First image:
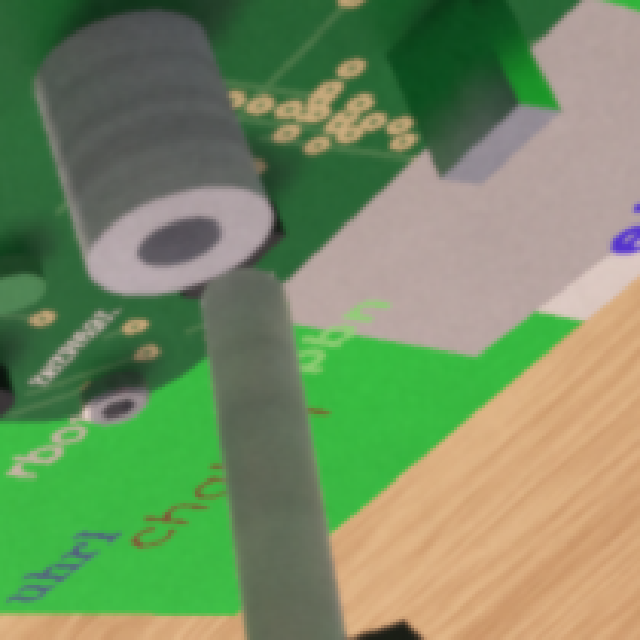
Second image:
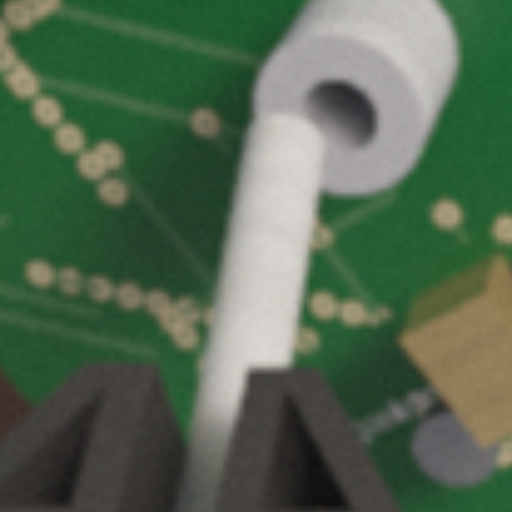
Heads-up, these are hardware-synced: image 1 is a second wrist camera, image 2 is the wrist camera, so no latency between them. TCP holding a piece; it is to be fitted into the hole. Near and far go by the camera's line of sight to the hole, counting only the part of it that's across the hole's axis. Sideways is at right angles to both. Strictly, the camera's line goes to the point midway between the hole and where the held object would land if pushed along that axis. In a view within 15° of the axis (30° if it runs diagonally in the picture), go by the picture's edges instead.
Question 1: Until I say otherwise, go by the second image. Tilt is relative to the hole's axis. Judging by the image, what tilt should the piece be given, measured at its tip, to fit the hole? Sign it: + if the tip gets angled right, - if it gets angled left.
14.4°
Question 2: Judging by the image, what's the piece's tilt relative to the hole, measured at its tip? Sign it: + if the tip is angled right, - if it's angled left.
-14.4°
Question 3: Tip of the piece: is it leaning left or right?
Left.
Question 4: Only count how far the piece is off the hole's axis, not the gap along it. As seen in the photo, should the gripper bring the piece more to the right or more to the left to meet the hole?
It should bring it more to the right.
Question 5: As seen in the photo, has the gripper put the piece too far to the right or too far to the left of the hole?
It has put it too far to the left.
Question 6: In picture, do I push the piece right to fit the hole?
Yes
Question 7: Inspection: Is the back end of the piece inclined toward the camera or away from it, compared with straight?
The back end is inclined 16.4° away from the camera.
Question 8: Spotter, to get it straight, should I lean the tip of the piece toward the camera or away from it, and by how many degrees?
Away from the camera, 16.4°
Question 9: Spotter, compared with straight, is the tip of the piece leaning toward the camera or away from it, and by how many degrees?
Toward the camera, 16.4°
